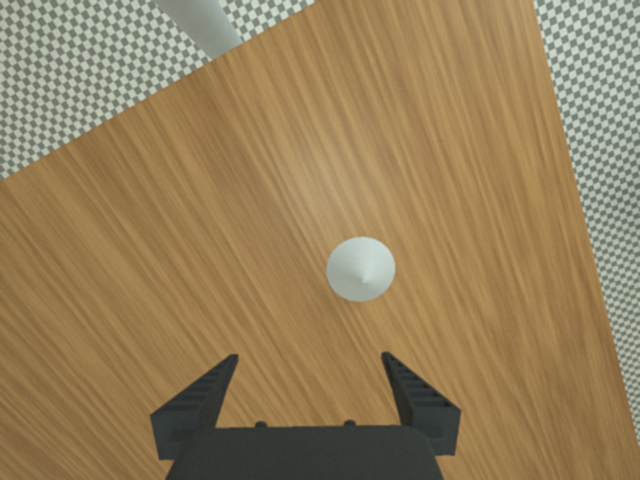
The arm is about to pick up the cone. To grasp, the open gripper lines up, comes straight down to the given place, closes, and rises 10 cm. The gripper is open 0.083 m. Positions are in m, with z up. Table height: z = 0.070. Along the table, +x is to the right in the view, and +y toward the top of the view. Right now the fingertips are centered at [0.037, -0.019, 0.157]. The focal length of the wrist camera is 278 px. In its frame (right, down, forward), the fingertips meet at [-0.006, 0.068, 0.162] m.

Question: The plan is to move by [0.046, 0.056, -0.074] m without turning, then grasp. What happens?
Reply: The fingers miss it, and close on air.

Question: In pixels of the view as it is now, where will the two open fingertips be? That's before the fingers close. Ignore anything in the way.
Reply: [317, 233] and [422, 231]

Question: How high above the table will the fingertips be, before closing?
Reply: 0.013 m

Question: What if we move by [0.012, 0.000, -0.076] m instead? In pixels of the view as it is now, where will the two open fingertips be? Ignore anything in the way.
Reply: [278, 297] and [376, 296]

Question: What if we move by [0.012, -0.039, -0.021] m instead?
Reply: [269, 384] and [388, 383]

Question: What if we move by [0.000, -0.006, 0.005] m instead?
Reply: [237, 371] and [382, 369]

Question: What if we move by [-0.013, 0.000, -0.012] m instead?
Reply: [223, 344] and [356, 342]
